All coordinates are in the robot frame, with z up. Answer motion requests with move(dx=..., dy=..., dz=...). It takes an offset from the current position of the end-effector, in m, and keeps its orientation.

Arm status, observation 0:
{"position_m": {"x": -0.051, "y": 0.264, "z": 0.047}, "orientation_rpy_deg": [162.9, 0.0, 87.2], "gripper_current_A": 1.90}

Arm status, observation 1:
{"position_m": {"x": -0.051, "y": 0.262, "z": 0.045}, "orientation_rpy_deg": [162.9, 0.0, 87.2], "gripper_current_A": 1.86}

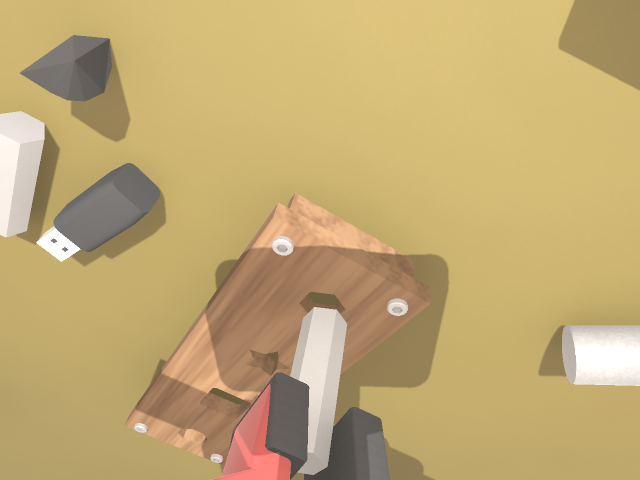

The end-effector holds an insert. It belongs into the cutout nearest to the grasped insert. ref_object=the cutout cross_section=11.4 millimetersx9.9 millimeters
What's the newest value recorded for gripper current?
1.86 A
